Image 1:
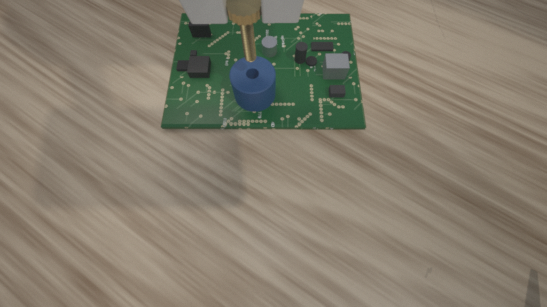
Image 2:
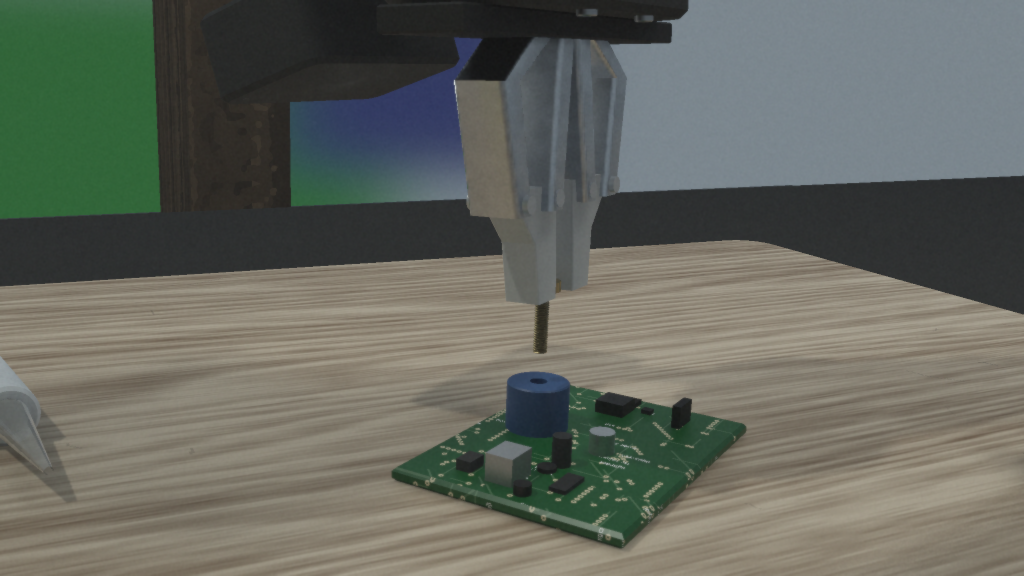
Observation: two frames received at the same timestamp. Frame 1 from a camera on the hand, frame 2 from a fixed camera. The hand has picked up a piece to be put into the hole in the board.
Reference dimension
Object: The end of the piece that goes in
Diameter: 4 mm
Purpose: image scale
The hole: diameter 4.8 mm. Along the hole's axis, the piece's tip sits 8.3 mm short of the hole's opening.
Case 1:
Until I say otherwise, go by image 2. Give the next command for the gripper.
It's lined up and straight, so guide it straight in.
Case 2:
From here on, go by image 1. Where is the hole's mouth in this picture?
(252,73)
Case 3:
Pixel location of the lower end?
(250,57)
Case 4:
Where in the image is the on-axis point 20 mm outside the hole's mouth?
(246,29)
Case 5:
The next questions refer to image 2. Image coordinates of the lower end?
(539,352)
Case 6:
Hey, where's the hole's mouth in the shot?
(538,381)
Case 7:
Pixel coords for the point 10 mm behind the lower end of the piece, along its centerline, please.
(541,316)
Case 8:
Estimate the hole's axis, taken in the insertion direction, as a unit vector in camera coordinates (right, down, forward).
[-0.04, 0.97, 0.22]
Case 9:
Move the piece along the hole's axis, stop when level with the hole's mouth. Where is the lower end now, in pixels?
(538,381)
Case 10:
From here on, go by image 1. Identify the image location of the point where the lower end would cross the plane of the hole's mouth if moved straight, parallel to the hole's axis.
(252,73)
